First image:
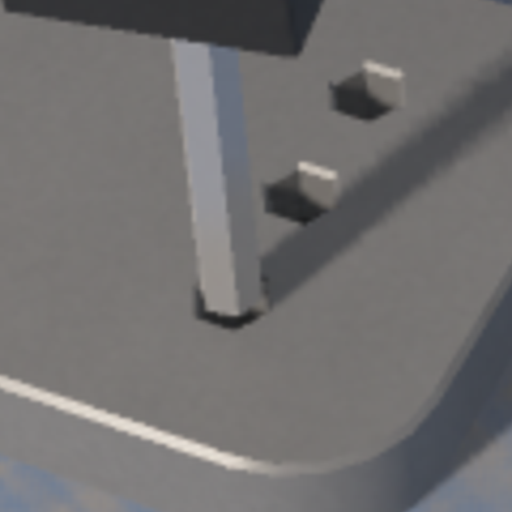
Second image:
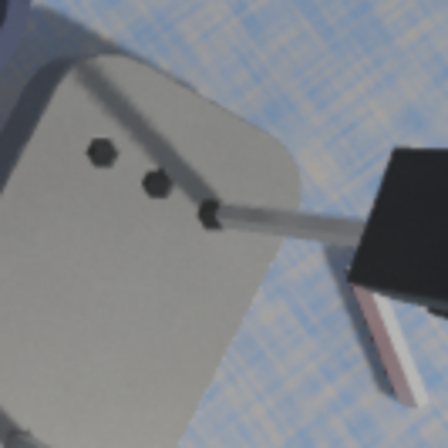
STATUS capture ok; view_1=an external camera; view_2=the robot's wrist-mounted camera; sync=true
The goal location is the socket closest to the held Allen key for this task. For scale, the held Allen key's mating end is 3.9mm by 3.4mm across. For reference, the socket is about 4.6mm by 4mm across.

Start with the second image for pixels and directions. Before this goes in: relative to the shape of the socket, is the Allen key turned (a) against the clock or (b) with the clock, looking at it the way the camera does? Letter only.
a
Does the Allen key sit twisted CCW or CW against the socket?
It sits twisted 9° CCW.
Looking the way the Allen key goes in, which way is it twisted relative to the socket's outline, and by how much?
Counterclockwise, 9°
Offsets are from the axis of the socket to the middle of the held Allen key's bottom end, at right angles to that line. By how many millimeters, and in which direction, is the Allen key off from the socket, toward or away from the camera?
0.9 mm away from the camera
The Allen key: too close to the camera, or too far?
Too far
